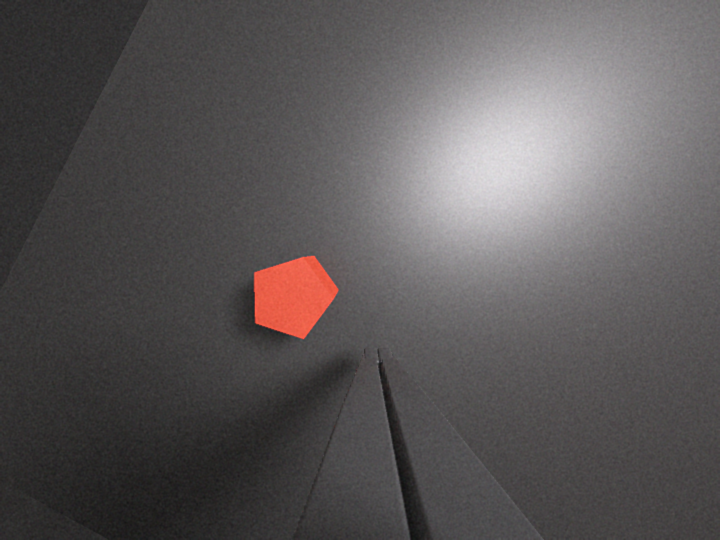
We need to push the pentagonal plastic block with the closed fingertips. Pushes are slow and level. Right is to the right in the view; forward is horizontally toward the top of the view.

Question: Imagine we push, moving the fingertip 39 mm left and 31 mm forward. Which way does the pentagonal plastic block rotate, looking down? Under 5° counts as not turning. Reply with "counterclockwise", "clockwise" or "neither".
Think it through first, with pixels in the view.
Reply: The push goes from [377, 357] to [311, 308].
In the view, it goes mostly left.
The center of mass is at [297, 293]. Projected to the push's height, it's at [292, 296].
The push's line passes through the center of mass.
Pushing left, through the center of mass, slides it with almost no turn.
Answer: neither

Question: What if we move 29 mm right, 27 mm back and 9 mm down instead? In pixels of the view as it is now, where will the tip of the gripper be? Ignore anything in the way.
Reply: [420, 393]
